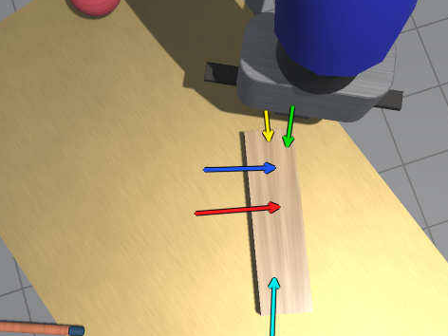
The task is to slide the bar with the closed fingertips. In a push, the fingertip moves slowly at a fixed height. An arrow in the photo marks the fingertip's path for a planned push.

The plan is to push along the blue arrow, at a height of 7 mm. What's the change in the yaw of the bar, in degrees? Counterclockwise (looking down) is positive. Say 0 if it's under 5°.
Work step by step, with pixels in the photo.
The push goes from (205, 169) to (273, 167).
In the photo, it goes mostly right.
The center of mass is at (276, 219).
The push's line passes above the center of mass.
Pushing right, above the center of mass, turns it clockwise.
Answer: -24
